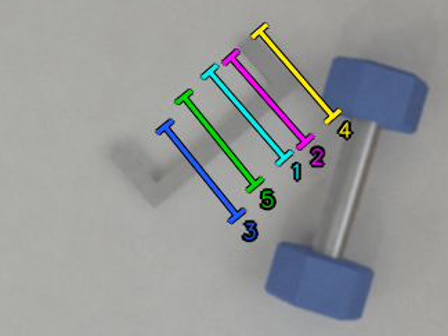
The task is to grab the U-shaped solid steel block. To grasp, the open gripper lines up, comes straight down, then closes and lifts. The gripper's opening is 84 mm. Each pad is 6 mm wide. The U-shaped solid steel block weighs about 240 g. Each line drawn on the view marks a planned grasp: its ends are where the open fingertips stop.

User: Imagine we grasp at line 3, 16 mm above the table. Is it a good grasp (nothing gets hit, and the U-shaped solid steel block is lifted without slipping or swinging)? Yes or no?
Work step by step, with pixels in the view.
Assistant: Open fingertips: [164, 126] and [236, 215]
Way in: clear.
Between the pads: nothing. They close 6 mm short of it.
Answer: No
